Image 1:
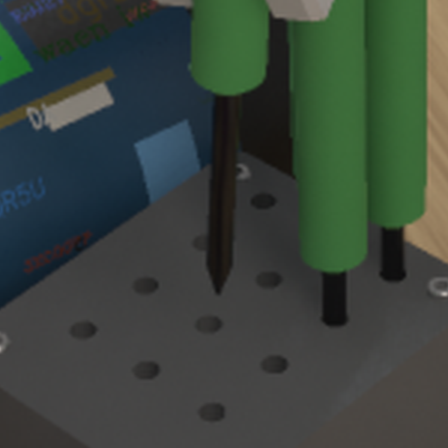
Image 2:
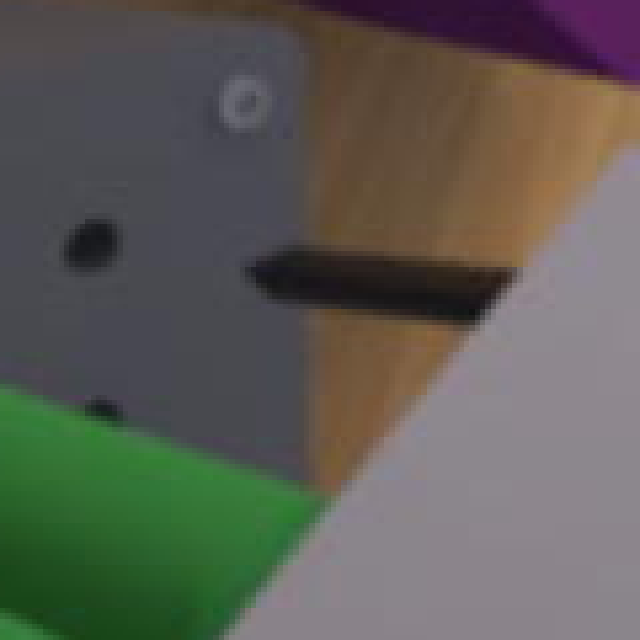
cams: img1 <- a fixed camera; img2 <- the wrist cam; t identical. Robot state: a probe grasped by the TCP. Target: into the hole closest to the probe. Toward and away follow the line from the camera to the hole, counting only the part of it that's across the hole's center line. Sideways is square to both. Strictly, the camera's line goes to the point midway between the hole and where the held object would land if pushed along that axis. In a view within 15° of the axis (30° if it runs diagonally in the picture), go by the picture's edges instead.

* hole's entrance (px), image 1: (212, 412)
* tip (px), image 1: (218, 294)
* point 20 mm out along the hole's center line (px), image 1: (206, 305)
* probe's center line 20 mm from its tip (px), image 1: (223, 182)
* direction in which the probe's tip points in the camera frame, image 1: [0.01, 0.78, 0.63]
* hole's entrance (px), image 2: (92, 246)
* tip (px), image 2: (246, 269)
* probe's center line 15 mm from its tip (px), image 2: (370, 284)
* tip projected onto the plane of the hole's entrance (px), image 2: (79, 229)
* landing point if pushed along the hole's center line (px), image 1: (224, 413)
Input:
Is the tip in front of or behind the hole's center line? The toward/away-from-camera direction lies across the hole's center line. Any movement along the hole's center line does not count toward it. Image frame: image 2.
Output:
in front
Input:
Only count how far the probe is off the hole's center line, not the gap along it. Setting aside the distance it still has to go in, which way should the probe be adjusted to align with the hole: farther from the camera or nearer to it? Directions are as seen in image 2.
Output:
Farther
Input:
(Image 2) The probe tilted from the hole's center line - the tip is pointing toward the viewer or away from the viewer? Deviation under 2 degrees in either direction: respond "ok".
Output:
away
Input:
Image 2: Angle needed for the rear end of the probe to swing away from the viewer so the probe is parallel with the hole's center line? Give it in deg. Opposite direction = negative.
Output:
3
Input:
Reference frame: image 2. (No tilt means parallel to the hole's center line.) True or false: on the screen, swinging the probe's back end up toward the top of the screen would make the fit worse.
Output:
True
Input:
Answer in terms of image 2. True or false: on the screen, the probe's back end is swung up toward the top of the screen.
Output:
True
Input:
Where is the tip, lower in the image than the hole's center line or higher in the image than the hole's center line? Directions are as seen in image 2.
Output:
higher
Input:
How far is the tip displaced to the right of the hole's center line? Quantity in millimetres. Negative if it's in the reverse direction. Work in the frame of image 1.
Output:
1.7
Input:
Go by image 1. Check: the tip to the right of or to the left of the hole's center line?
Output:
right
